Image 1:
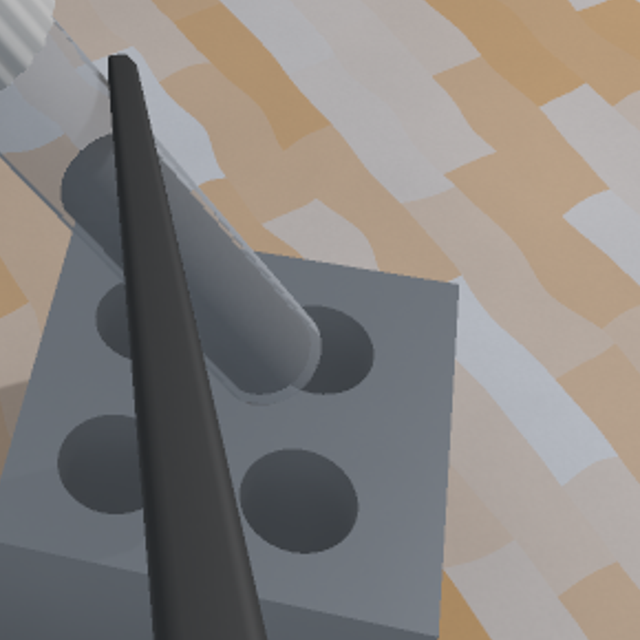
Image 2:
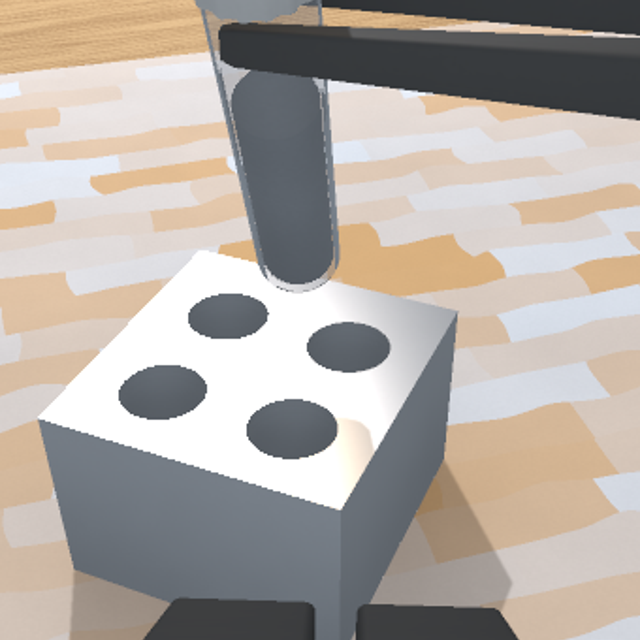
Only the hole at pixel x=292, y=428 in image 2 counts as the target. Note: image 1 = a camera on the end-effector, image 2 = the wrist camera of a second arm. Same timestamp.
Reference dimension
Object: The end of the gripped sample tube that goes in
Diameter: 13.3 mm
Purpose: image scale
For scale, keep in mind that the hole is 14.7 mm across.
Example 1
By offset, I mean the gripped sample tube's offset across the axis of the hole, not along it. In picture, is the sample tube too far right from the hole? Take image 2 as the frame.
Yes

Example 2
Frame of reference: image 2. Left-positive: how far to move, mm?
2 mm

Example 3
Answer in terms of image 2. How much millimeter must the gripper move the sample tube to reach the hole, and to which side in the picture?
2 mm to the left

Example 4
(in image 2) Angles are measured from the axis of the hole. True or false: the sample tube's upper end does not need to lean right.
false

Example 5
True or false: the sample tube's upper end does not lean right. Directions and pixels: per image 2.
true

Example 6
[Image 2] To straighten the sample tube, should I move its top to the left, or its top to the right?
Top to the right

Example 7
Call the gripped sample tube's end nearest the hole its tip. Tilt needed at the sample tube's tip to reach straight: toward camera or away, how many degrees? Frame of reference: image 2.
Toward, 29°

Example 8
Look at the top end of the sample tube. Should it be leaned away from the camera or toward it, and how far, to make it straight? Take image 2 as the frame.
Away from the camera, 29 degrees

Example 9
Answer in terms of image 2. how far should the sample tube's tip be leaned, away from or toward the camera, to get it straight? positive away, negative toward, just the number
-29°

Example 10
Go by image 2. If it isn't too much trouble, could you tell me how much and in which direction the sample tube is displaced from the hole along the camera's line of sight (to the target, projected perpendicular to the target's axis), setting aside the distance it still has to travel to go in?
19 mm away from the camera
